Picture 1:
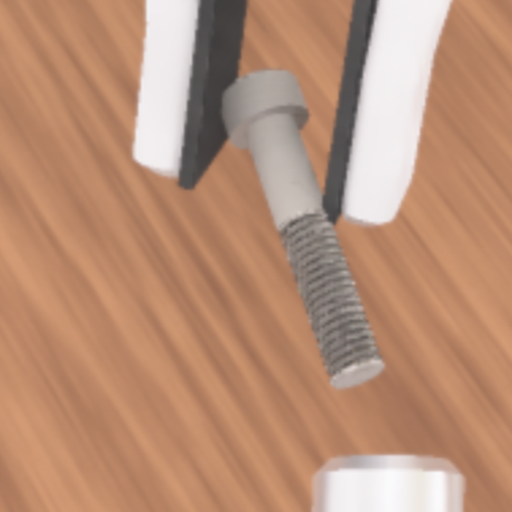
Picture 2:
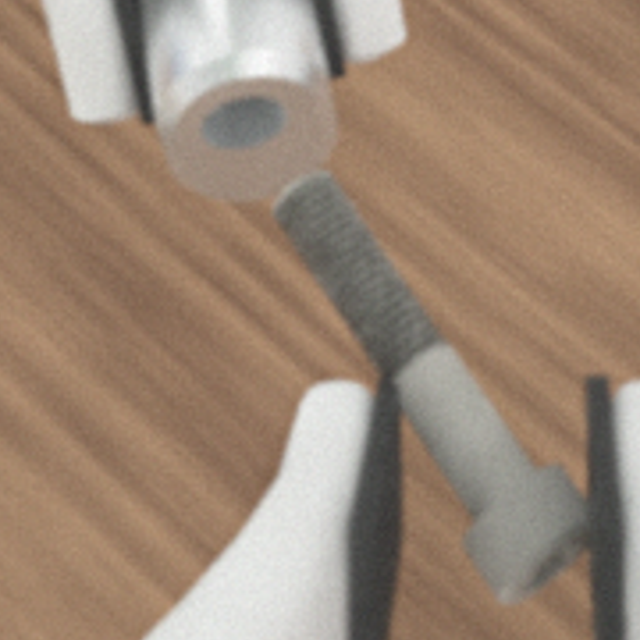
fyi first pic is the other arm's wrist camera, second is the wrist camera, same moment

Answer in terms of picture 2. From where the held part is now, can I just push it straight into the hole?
No. Tilt the held part's tail end 22° left and 9° towards the camera, pivoting on its tip. Shift the held part 3.6 mm left. Then push it straight in.
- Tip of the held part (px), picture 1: [358, 376]
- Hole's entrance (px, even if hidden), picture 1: [391, 460]
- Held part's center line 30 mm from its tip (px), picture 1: [269, 126]
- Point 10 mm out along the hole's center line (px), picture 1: [393, 358]
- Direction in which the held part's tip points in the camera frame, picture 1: [0.36, 0.79, -0.50]
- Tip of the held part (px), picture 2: [301, 193]
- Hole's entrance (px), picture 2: [244, 123]
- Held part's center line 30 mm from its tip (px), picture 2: [513, 507]
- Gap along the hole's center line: 8.2 mm
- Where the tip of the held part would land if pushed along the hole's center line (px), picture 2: [285, 111]
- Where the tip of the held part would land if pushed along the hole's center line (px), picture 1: [355, 460]
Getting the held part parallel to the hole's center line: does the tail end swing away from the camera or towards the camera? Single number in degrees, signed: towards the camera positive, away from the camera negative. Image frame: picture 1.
10
